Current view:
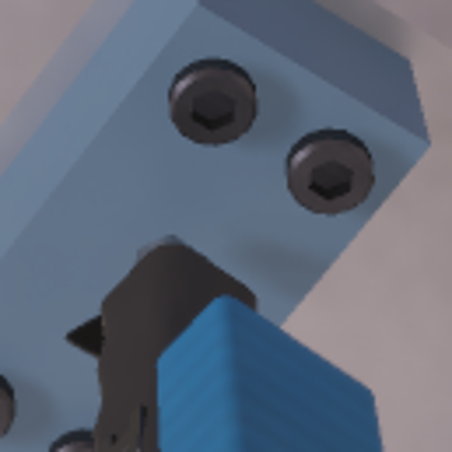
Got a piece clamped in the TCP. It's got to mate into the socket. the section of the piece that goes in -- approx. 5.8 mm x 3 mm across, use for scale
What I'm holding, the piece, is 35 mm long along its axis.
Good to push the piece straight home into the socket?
Not yet. Tilt the piece's rear end 3° closer to the camera, pivoting on its tip. Roll it 4° counterclockwise, as seen from its rear end. Move the piece 5.1 mm left and 9.4 mm farther from the camera. Then push it straight in.
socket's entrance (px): (111, 343)
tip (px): (179, 259)
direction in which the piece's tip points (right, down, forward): [0.04, -0.40, 0.91]
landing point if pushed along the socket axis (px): (177, 233)
